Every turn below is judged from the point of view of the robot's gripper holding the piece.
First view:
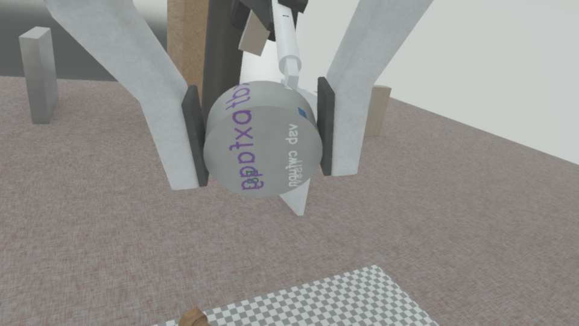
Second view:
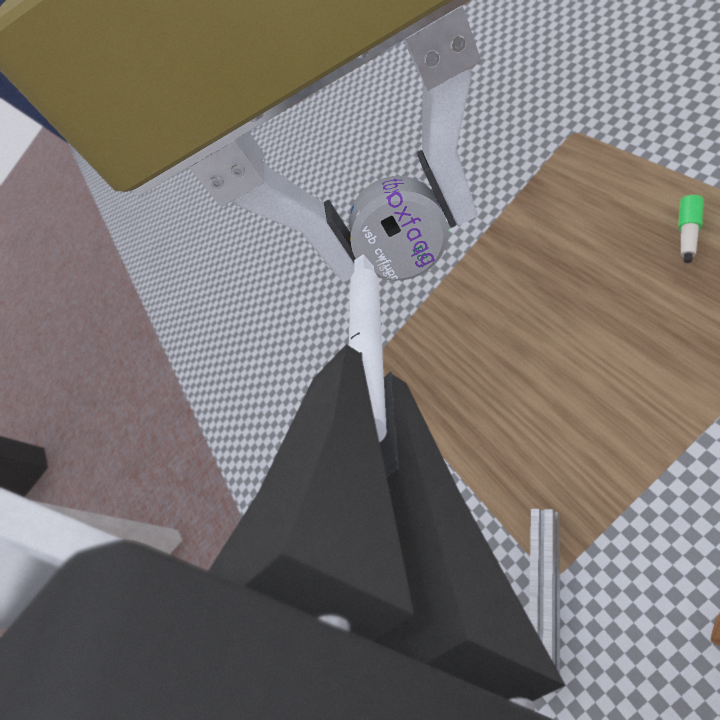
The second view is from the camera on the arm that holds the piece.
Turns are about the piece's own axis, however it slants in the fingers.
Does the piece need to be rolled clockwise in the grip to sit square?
no
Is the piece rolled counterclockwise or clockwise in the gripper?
clockwise
